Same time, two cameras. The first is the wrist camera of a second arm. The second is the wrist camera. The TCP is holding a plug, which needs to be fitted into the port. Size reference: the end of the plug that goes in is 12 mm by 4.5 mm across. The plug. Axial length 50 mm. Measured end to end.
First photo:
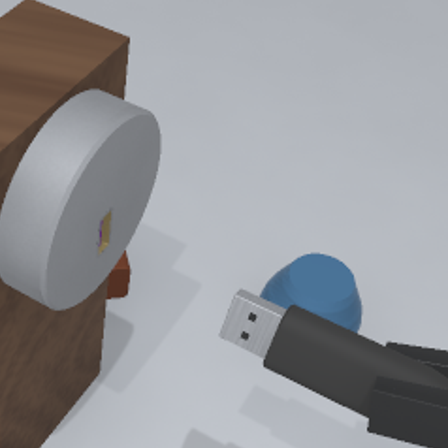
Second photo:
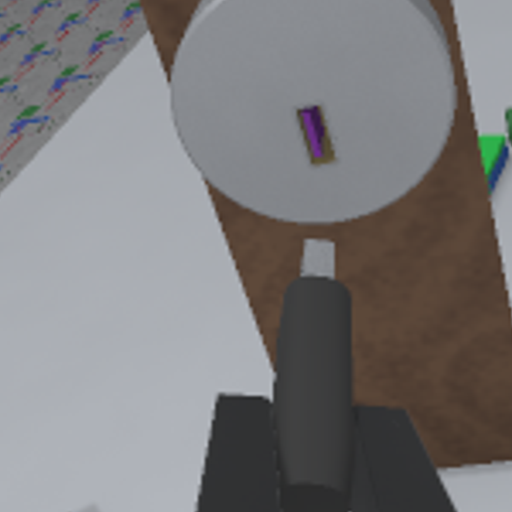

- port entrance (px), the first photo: (104, 233)
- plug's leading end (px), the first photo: (229, 312)
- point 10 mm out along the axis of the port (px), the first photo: (139, 250)
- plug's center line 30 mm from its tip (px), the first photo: (351, 370)
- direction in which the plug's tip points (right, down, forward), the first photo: [-0.84, -0.42, 0.35]
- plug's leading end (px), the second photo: (315, 270)
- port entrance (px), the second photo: (316, 136)
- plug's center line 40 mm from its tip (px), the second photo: (309, 459)
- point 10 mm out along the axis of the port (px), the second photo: (313, 162)
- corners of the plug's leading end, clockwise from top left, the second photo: (306, 237), (334, 241), (323, 302), (296, 298)
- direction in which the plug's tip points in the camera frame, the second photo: [0.09, -0.52, 0.85]
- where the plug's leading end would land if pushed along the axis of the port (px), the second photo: (323, 161)
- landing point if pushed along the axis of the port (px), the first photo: (103, 248)

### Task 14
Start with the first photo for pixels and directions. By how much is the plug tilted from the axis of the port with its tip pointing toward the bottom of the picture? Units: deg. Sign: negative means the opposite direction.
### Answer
+1.4

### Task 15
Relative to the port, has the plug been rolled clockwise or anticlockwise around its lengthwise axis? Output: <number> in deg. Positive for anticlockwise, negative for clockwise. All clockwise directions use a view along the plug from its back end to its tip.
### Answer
-22.5

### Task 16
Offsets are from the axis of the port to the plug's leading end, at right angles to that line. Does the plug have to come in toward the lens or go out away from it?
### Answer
in

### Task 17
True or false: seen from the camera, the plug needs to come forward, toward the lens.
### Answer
True

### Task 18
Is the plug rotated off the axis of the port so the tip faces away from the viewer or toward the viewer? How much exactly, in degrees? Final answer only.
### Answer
toward, 1.2 degrees

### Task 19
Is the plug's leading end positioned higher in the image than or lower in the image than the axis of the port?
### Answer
lower

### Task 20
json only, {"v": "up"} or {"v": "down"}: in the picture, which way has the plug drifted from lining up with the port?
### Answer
{"v": "down"}

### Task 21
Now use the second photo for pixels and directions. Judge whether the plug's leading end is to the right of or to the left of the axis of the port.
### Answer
right

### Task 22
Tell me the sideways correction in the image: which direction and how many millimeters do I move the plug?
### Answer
Left, 2 mm
